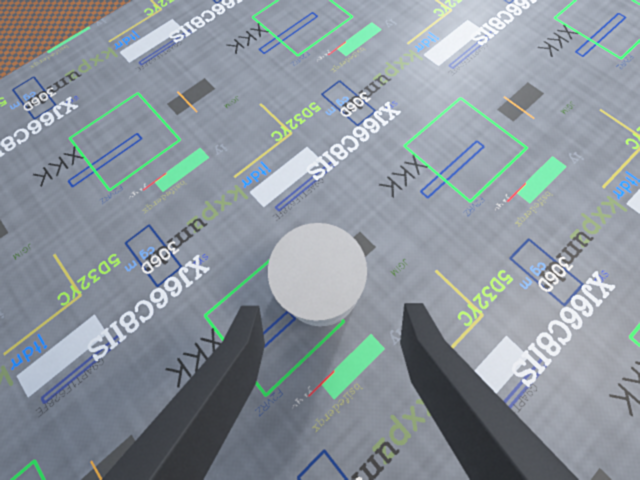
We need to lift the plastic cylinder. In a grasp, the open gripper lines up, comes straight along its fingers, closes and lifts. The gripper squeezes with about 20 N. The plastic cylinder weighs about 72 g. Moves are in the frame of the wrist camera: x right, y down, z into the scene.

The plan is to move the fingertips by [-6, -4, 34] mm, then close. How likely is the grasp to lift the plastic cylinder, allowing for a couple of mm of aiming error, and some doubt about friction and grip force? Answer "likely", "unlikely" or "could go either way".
likely
